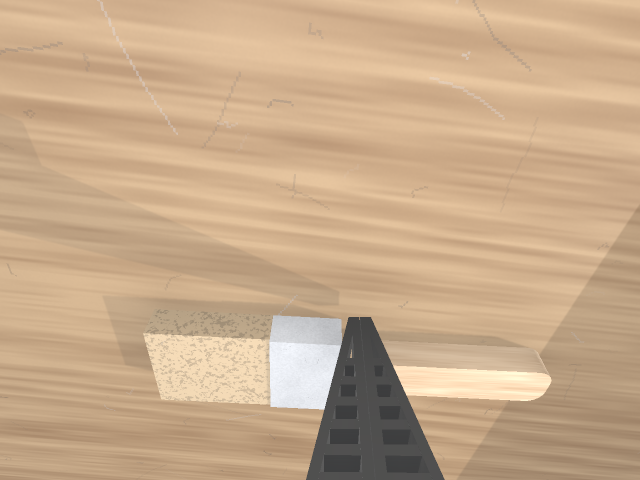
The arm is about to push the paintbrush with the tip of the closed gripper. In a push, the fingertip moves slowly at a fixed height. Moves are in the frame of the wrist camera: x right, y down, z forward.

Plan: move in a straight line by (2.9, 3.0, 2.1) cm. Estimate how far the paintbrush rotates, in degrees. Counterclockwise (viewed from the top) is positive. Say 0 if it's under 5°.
-15

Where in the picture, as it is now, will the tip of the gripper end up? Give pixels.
(426, 386)
